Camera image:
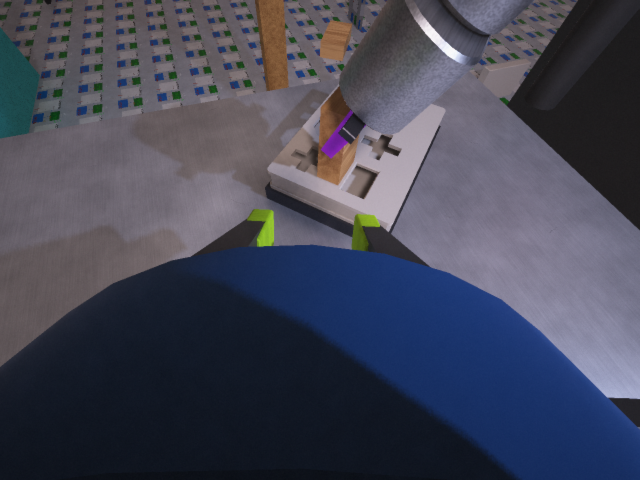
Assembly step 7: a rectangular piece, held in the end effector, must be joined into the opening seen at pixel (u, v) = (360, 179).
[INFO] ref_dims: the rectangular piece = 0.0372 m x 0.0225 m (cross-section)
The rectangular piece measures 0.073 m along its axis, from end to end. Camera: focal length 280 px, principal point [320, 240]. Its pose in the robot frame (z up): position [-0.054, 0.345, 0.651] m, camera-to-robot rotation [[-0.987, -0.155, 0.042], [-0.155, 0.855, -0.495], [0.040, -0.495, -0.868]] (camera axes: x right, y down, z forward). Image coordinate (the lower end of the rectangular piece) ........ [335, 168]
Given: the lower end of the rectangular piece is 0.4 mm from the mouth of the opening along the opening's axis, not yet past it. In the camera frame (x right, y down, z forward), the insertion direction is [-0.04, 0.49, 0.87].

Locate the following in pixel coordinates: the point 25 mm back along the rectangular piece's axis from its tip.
[338, 148]

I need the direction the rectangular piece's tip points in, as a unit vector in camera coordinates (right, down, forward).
[-0.05, 0.51, 0.86]

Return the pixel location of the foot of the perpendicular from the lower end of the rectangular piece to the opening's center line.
[360, 179]

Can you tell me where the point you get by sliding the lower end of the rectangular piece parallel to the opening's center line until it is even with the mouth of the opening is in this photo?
[335, 168]

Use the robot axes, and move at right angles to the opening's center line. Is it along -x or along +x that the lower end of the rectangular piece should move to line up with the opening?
-x

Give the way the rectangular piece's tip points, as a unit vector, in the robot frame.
[0.00, 0.01, -1.00]

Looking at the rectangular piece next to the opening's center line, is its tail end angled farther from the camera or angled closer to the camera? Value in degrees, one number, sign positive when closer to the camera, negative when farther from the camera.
-1

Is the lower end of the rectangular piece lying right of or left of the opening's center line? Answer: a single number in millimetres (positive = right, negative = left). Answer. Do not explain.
-25.1

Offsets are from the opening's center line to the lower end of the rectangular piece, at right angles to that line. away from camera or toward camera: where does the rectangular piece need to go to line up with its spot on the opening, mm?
toward camera, 8.6 mm
